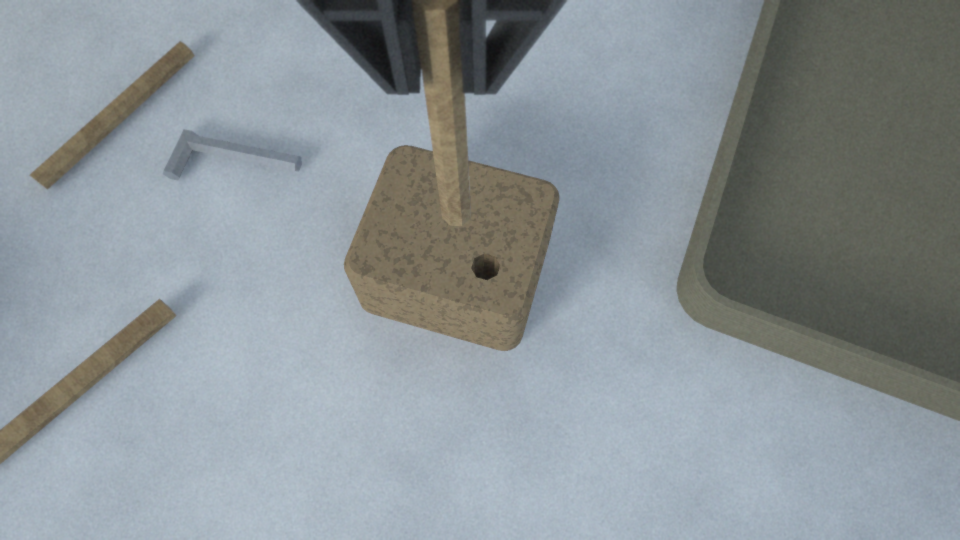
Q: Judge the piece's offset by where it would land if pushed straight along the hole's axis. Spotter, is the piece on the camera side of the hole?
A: No
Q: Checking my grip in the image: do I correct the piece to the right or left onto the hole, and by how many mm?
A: Right, 7.3 mm
